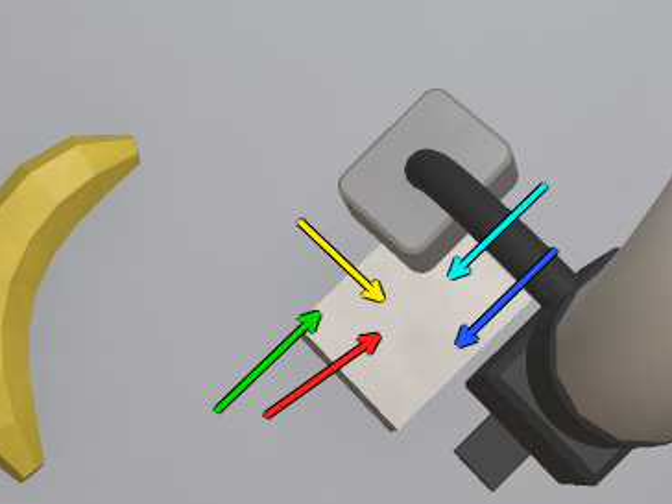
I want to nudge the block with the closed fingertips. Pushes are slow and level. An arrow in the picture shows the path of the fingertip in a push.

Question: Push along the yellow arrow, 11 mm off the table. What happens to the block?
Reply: It slides along with almost no turn.
